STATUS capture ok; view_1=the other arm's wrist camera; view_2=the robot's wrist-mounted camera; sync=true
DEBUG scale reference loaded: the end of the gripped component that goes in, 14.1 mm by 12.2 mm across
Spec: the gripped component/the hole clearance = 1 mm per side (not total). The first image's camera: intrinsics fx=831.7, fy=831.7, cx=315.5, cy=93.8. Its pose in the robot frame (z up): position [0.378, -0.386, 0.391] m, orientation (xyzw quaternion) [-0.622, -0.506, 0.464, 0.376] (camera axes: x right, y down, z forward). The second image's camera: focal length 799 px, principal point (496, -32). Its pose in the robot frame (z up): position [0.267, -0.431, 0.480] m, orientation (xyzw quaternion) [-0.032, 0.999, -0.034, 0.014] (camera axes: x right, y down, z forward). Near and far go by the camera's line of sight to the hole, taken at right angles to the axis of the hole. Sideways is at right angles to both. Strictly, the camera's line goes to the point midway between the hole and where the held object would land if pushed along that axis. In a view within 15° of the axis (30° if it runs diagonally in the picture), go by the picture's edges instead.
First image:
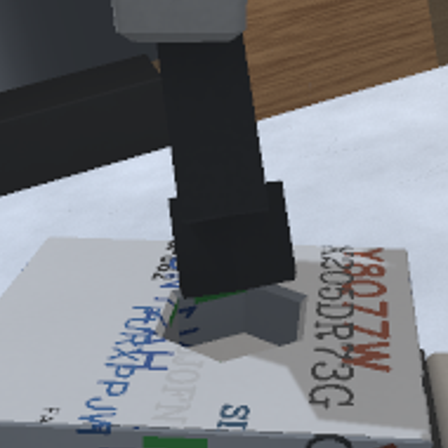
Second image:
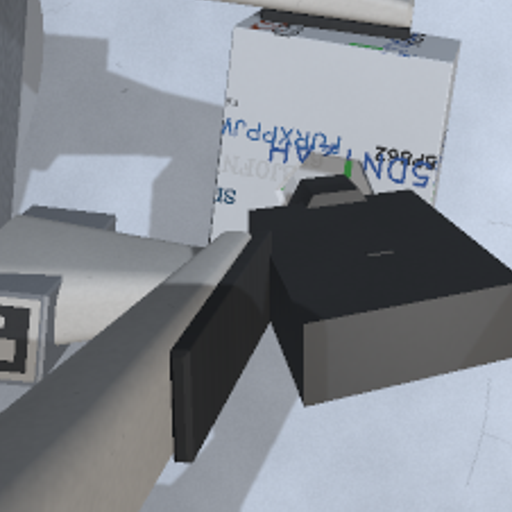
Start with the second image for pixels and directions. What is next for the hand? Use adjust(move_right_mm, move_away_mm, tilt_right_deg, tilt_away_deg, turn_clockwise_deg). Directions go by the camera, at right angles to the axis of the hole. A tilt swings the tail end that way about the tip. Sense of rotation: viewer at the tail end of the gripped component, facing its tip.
adjust(-0.3, -0.7, -19, 21, 8)
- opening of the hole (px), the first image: (233, 313)
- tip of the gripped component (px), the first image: (240, 288)
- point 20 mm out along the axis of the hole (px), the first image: (231, 141)
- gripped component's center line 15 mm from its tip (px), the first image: (221, 151)
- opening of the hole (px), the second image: (327, 199)
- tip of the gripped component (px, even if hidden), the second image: (322, 212)
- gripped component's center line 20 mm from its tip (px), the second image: (353, 252)
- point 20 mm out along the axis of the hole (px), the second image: (292, 259)
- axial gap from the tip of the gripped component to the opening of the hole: 3 mm
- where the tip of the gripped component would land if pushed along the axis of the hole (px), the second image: (327, 204)
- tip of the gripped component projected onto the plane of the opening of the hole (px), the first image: (241, 314)
